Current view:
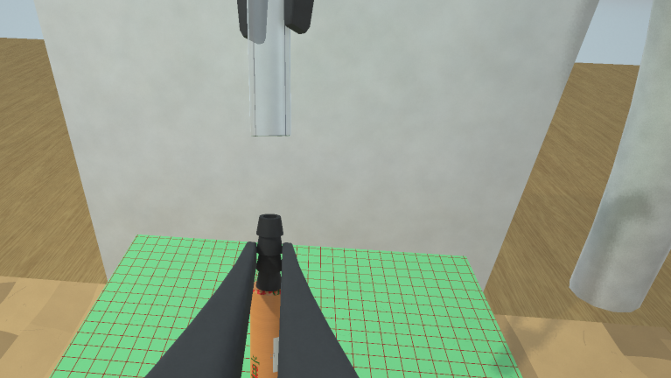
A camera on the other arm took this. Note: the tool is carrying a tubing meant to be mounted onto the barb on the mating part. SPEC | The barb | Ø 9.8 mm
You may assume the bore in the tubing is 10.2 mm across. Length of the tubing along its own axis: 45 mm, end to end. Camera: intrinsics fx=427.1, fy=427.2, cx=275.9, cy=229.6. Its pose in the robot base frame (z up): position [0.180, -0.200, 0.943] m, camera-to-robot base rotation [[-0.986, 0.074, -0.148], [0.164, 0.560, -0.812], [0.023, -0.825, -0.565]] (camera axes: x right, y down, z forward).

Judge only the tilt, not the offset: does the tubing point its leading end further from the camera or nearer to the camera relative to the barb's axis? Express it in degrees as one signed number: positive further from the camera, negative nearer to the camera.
-2
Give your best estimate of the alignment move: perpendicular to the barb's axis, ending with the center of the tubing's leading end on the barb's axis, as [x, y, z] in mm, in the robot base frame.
[-0.1, 0.0, 0.0]
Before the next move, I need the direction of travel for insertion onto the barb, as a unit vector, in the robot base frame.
[0.04, 0.30, -0.95]
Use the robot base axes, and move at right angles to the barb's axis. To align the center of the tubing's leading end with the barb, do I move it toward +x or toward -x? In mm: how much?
-x, 0.1 mm
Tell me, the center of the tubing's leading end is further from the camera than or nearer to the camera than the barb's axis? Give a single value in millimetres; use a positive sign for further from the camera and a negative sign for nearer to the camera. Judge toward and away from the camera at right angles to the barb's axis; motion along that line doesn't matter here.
-0.1
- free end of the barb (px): (270, 216)
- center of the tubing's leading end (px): (270, 135)
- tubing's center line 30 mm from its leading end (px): (269, 38)
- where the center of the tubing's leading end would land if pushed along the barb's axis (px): (269, 216)
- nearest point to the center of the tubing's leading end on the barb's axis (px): (271, 135)
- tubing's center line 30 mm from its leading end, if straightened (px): (271, 37)
